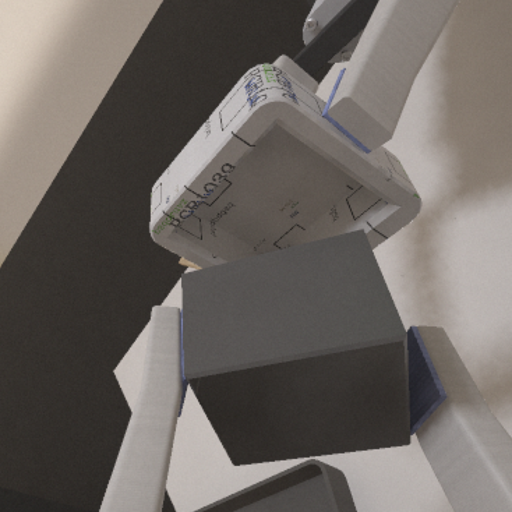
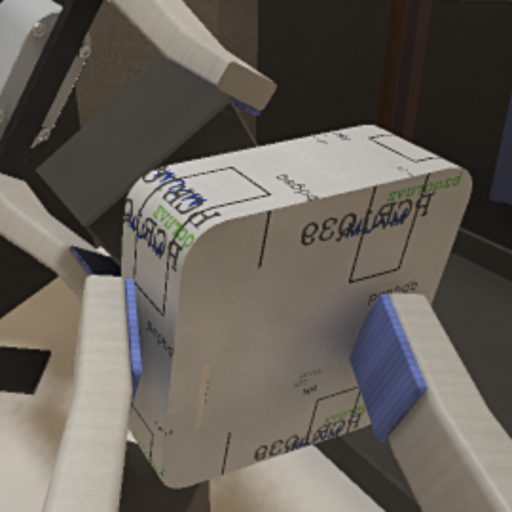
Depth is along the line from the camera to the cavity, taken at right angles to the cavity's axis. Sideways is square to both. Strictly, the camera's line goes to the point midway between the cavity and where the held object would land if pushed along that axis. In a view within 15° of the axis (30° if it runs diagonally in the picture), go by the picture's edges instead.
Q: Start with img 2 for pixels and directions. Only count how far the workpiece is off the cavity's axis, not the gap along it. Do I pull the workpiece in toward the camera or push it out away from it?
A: Pull it in toward the camera, 6.4 mm.
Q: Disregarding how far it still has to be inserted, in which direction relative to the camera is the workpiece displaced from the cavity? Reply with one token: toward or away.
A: away
